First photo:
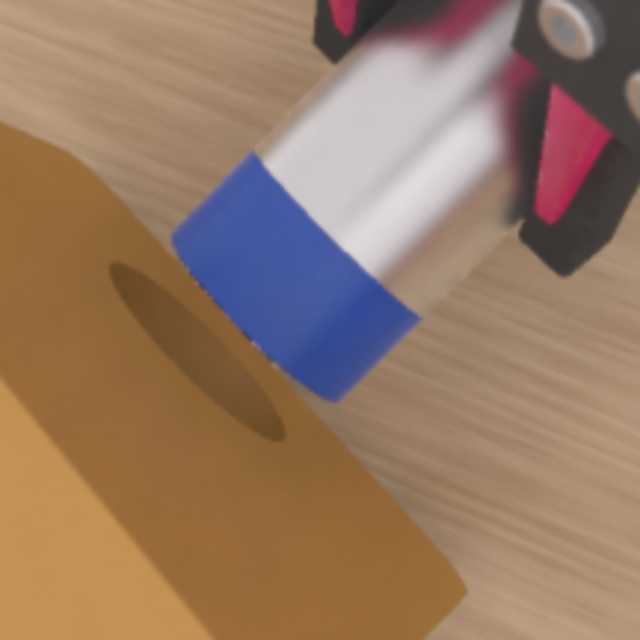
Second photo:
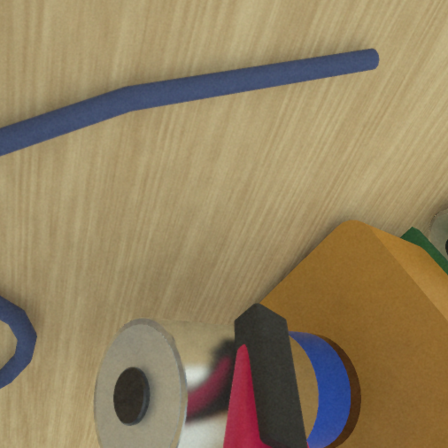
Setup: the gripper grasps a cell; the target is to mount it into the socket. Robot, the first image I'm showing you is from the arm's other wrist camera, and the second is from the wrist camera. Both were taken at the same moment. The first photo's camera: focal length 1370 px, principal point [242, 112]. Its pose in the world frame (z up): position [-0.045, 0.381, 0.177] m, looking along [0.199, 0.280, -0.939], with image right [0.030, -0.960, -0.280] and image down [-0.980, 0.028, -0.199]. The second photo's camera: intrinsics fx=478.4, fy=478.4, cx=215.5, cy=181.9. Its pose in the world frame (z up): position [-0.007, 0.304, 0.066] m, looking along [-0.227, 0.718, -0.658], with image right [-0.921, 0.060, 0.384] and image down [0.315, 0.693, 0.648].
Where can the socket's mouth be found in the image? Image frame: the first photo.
[198, 349]
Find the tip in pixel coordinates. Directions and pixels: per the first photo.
[253, 317]
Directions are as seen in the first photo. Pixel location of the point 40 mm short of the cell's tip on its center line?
[511, 56]
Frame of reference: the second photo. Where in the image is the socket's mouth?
[311, 389]
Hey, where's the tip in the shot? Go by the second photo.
[302, 388]
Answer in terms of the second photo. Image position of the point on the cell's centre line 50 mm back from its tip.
[134, 395]
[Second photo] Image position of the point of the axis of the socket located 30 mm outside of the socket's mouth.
[231, 393]
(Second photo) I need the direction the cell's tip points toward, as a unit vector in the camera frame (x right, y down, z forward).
[0.70, 0.26, 0.67]
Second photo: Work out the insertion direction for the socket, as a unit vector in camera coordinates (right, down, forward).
[0.70, 0.26, 0.67]
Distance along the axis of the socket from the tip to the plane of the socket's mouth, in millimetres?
7.1 mm
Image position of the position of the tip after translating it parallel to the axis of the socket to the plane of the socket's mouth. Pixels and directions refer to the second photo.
[319, 388]
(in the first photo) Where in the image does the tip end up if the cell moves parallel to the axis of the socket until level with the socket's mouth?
[208, 363]
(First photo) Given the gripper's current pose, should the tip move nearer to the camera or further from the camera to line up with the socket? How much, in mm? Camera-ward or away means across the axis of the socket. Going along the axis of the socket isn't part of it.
further, 1.3 mm
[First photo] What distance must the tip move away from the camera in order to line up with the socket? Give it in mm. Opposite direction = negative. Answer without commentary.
1.3
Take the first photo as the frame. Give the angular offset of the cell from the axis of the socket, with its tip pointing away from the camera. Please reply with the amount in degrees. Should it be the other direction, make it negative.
0
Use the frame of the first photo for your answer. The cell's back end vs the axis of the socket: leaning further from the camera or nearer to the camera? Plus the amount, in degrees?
0°
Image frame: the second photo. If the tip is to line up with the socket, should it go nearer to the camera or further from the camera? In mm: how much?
further, 2.3 mm
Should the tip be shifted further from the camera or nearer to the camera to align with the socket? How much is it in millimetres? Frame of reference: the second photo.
further, 2.3 mm
